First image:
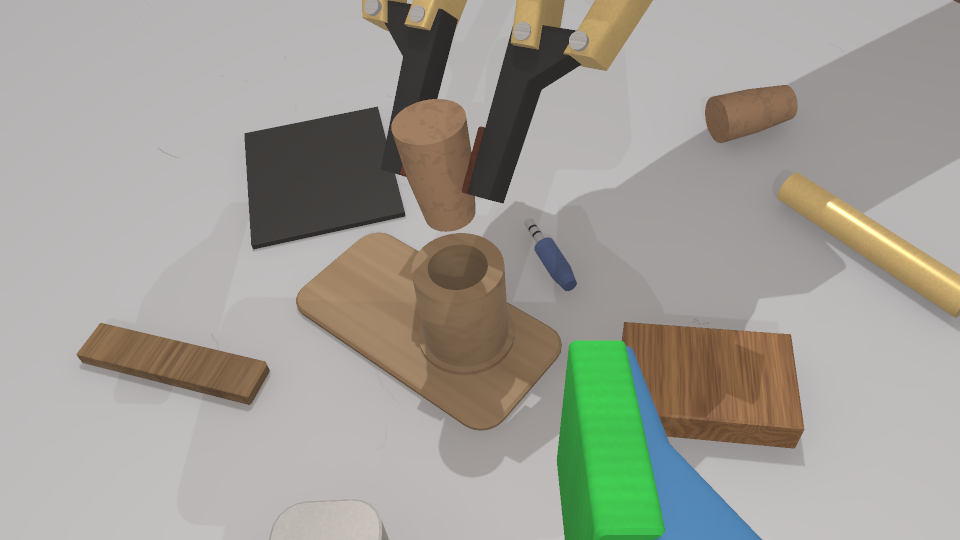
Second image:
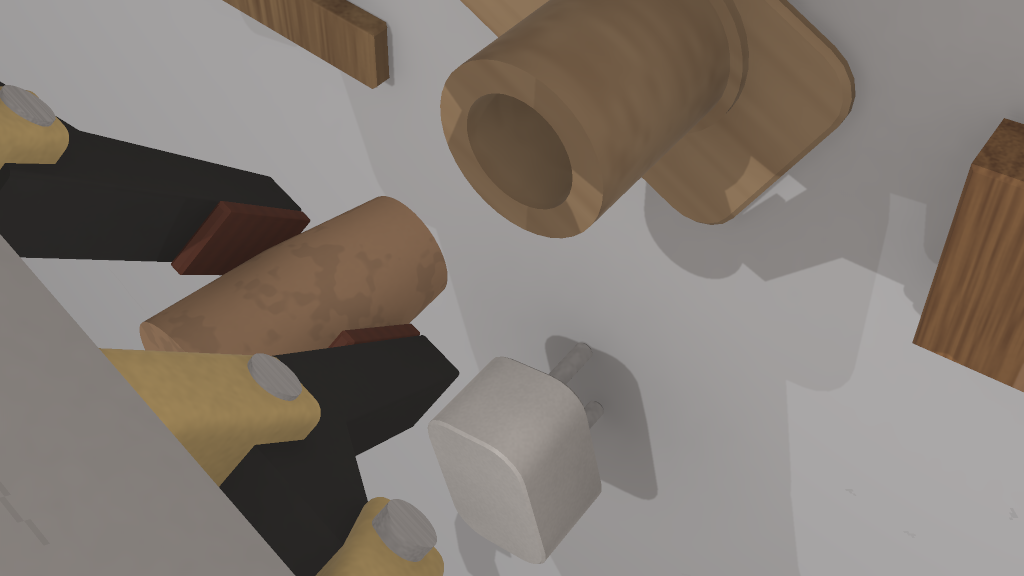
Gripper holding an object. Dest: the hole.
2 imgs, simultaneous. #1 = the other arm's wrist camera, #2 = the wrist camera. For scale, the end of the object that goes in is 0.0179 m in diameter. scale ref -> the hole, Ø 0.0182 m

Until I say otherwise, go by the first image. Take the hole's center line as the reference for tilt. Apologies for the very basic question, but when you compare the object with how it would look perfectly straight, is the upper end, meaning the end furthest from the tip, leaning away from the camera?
Yes
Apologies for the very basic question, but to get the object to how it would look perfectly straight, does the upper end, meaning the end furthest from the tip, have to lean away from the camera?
No
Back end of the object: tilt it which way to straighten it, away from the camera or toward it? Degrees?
Toward the camera, 3°
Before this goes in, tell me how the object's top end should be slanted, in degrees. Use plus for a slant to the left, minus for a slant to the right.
-4°
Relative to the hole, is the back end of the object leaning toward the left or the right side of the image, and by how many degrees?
Toward the left side, 4 degrees
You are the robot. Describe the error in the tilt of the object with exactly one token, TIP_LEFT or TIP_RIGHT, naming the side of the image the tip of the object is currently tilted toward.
TIP_RIGHT
